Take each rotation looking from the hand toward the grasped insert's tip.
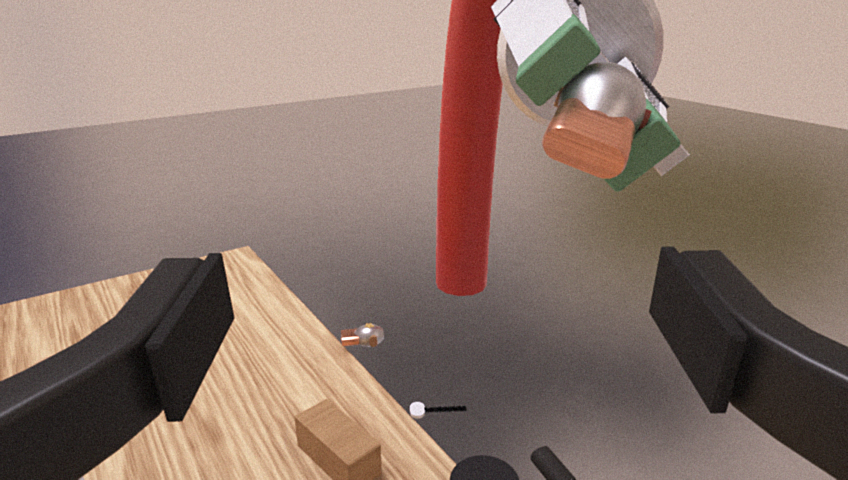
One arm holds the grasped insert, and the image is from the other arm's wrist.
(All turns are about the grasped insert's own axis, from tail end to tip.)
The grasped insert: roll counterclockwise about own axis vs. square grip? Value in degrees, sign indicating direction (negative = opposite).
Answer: -29
